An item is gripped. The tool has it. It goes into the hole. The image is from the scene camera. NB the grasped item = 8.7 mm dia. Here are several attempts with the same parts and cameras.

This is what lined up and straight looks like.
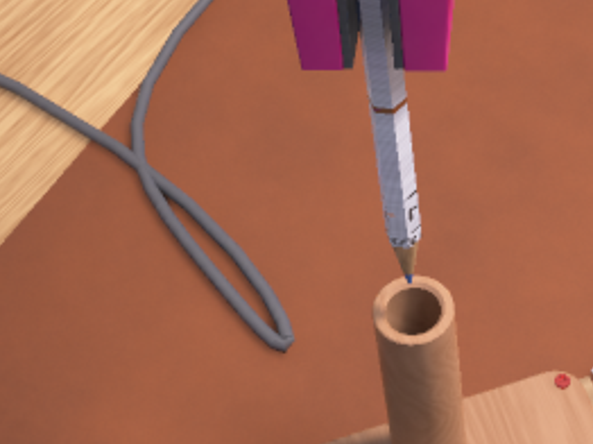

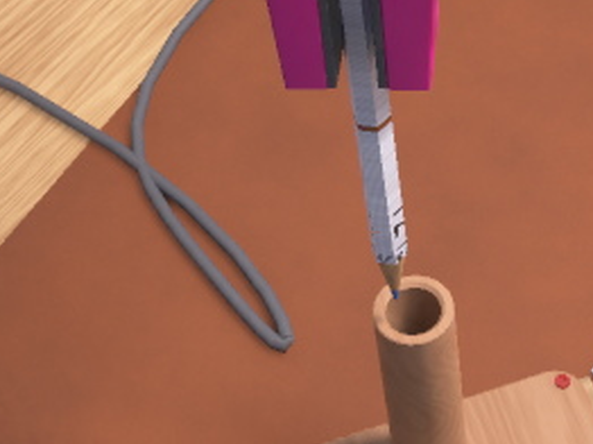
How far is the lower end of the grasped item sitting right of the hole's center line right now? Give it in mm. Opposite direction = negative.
-3.7
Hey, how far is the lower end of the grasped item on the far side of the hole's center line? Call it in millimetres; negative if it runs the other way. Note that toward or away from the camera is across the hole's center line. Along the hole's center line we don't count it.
-1.9
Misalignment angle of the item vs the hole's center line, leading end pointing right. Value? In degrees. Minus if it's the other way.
0
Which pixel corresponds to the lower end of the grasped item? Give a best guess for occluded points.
(396, 298)
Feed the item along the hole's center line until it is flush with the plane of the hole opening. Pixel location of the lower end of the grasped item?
(398, 317)
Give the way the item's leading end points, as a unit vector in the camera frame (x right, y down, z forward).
[0.06, 0.72, 0.69]

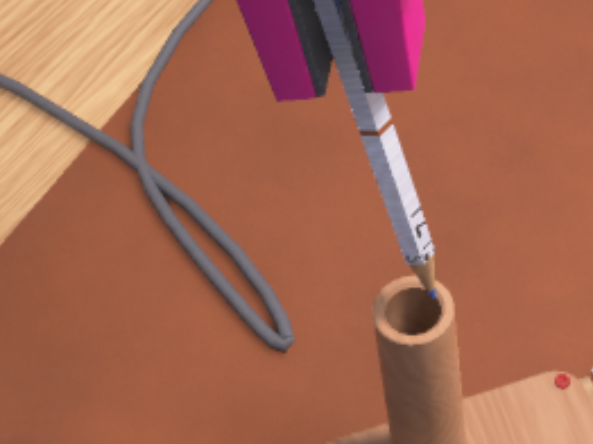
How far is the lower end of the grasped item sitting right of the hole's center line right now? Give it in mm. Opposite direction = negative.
5.5
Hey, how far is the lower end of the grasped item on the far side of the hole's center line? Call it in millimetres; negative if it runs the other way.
1.1
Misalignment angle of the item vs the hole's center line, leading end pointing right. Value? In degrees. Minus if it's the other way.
8
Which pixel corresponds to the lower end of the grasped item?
(434, 297)
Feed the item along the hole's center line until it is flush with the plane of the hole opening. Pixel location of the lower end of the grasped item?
(434, 302)
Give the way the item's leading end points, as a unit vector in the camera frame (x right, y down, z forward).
[0.20, 0.71, 0.67]
